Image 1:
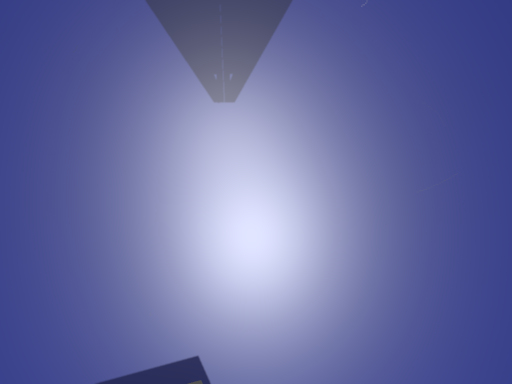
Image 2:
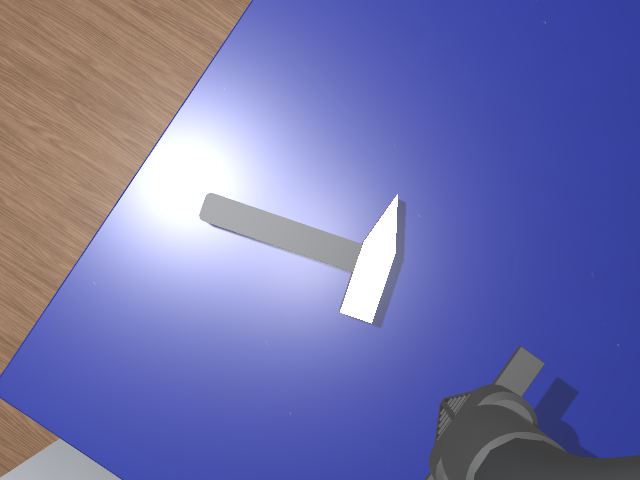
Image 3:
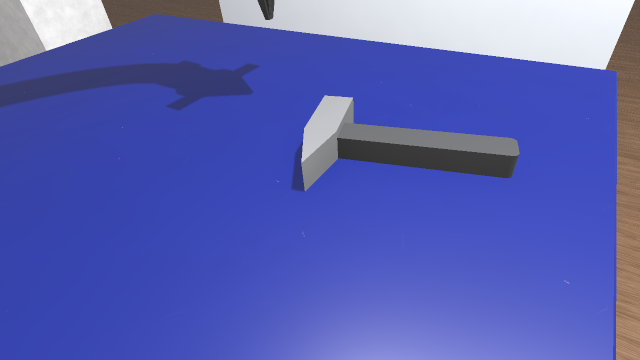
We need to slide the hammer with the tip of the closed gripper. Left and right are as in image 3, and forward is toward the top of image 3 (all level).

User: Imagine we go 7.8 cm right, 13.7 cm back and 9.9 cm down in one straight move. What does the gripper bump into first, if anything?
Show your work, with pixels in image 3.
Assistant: Path of the gripper's tip: (269, 19) to (351, 163)
Height above the table: 9.7 cm to -0.1 cm
After 12.5 cm, a finger hits the hammer at (319, 111).
Answer: The hammer
